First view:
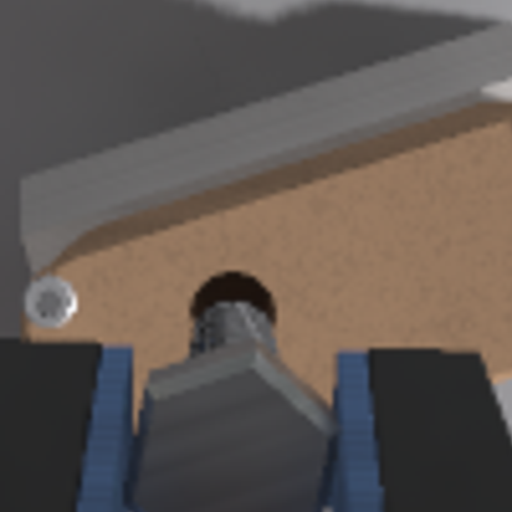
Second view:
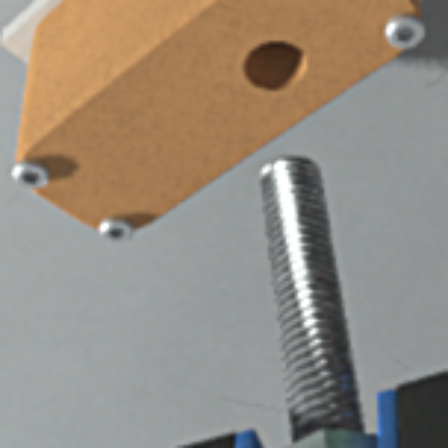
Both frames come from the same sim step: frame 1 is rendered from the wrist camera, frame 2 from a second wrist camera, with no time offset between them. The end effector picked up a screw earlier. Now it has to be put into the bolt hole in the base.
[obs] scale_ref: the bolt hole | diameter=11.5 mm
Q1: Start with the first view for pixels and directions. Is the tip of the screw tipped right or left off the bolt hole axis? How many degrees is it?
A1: 0°
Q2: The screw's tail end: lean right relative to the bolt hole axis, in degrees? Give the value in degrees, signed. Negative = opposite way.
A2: 0
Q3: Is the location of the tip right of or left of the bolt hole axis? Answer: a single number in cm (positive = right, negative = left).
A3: 0.02
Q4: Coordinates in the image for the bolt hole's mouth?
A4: [232, 315]
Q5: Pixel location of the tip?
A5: [233, 343]
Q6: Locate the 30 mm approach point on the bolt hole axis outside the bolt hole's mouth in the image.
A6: [231, 352]
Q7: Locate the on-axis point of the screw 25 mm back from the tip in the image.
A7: [232, 383]
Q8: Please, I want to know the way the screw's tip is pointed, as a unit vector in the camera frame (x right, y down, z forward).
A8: [-0.01, 0.03, 1.00]
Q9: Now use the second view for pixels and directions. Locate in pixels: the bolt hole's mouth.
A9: [274, 66]
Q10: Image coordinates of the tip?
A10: [290, 175]
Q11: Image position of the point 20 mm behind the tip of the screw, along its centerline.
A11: [304, 270]
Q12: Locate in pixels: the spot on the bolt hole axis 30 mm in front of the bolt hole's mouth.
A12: [292, 184]
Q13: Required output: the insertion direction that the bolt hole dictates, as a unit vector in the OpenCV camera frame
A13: [-0.14, -0.73, 0.67]
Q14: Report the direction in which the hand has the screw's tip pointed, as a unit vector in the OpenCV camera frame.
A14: [-0.14, -0.73, 0.67]
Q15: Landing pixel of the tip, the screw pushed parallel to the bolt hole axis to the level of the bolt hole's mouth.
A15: [275, 68]
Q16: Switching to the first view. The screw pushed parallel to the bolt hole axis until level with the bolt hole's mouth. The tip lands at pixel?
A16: [234, 310]
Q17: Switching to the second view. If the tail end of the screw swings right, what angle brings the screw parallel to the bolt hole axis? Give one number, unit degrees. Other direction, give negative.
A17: 0
